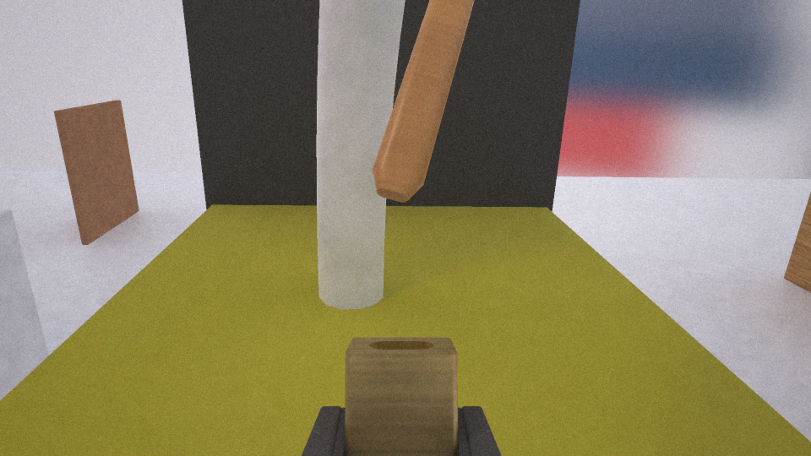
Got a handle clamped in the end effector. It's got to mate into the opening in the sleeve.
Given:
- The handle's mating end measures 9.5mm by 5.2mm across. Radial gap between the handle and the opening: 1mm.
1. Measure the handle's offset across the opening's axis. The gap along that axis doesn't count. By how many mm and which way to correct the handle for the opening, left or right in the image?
1.6 mm right
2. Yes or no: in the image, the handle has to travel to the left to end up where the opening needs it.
No
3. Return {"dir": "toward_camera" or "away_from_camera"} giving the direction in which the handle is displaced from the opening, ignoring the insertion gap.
{"dir": "toward_camera"}
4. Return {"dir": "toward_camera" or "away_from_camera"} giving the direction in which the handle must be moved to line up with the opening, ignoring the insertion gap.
{"dir": "away_from_camera"}
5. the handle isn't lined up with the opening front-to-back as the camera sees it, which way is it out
forward, toward the camera
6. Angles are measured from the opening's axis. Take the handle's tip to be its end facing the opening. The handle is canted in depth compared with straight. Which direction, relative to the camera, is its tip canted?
Toward the camera
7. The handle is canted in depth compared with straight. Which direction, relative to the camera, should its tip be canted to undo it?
Away from the camera
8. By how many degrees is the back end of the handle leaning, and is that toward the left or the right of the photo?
15°, toward the right.
